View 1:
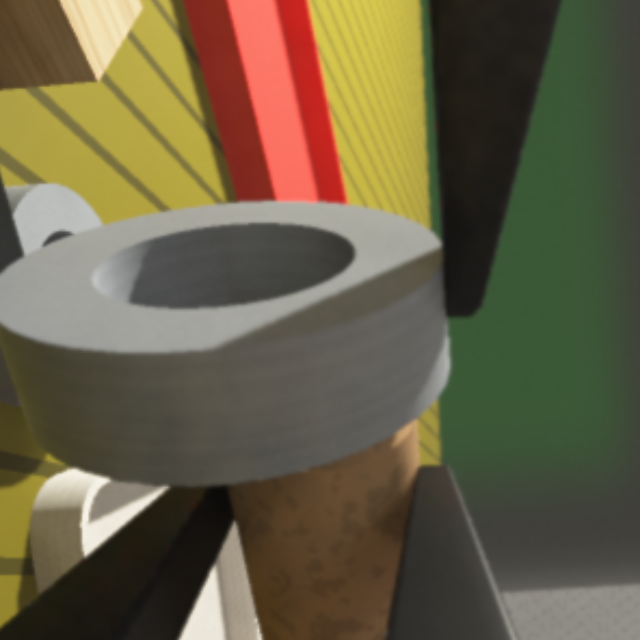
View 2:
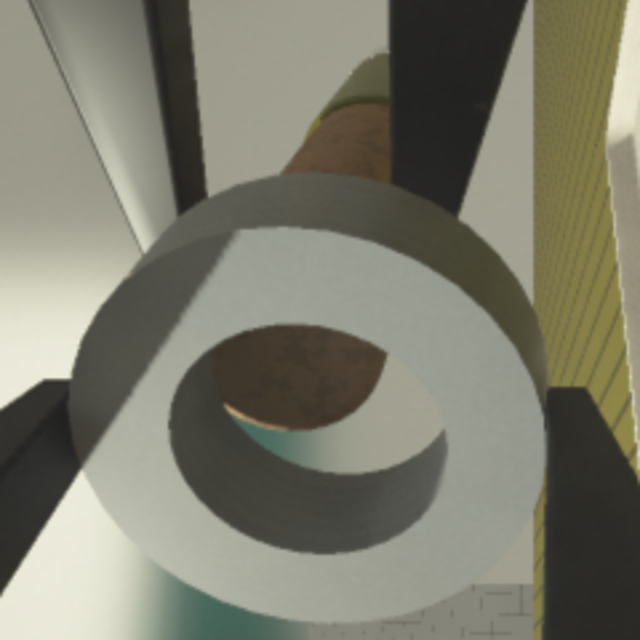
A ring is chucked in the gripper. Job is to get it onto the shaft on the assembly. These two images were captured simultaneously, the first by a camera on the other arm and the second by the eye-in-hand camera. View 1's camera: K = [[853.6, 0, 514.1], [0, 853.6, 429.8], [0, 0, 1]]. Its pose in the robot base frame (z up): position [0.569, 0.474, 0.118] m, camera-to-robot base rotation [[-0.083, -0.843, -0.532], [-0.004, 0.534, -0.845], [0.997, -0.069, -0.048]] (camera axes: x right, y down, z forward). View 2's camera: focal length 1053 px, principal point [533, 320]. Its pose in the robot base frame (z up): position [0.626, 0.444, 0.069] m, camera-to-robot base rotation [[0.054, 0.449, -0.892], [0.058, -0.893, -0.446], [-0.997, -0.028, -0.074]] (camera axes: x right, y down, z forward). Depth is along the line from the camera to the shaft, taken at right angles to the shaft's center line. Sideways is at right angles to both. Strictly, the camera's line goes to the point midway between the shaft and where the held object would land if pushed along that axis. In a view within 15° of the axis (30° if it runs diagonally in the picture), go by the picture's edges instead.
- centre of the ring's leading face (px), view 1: [250, 375]
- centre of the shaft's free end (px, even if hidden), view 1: [316, 403]
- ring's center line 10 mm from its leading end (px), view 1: [235, 297]
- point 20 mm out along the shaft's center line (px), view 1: [294, 246]
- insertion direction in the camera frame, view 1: [0.00, 0.85, 0.53]
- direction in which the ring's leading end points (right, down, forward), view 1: [0.01, 0.86, 0.51]
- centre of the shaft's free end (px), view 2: [278, 352]
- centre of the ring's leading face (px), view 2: [335, 372]
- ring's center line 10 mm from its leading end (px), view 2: [317, 422]
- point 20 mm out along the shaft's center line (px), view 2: [227, 448]
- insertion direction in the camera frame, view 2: [0.03, -0.44, 0.90]
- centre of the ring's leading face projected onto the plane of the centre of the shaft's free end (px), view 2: [342, 355]
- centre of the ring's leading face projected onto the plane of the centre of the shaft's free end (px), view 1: [255, 403]

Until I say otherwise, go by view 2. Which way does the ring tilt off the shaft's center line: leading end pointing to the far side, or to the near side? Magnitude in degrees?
1 degree to the near side

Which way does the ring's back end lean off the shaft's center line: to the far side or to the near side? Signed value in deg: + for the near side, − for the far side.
-1

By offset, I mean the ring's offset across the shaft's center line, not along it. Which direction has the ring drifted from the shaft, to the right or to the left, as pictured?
It has drifted to the right.

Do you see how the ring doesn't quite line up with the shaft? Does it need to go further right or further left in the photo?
It needs to go further left.

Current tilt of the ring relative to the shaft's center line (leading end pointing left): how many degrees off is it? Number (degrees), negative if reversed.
+1

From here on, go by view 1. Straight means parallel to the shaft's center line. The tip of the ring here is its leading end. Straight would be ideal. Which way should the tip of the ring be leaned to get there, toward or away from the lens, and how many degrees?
Away from the lens, 2°

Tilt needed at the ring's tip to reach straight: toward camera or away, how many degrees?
Away, 2°
